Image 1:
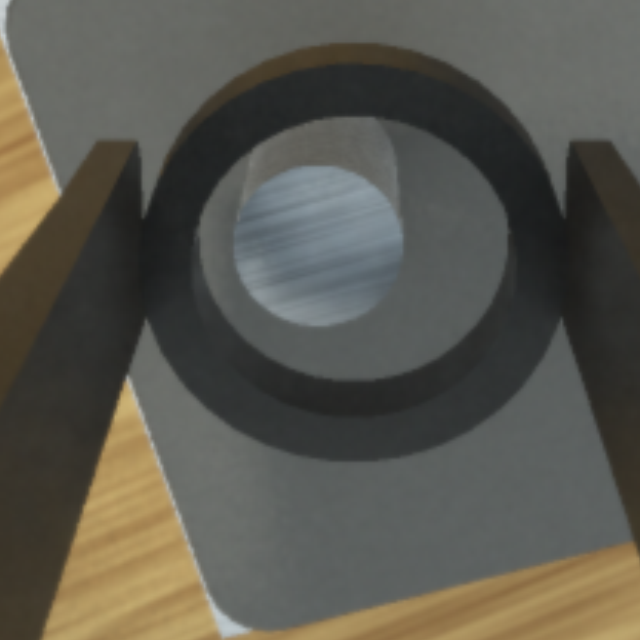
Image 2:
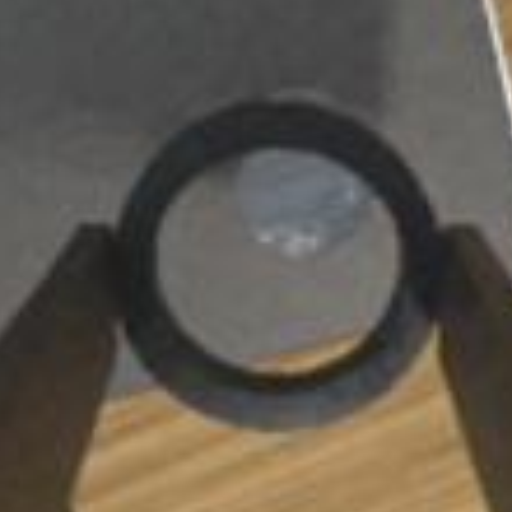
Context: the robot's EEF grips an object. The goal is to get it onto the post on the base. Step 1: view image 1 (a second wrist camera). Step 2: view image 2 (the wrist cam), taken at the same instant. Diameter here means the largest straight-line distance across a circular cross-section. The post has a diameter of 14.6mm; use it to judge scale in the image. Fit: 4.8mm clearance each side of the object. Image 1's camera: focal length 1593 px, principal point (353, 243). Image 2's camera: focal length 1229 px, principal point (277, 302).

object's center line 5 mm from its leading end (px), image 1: (353, 265)
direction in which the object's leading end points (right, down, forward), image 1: [0.00, -0.36, 0.93]
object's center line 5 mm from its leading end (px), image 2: (277, 272)
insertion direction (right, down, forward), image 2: [0.00, -0.32, 0.95]
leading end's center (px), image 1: (353, 241)
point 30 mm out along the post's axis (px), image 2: (313, 274)
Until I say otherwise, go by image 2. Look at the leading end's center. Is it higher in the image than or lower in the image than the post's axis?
lower
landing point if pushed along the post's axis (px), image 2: (277, 229)
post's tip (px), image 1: (318, 247)
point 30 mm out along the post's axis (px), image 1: (308, 390)
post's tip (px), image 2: (306, 190)
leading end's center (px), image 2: (277, 259)
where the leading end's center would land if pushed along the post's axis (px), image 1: (353, 198)
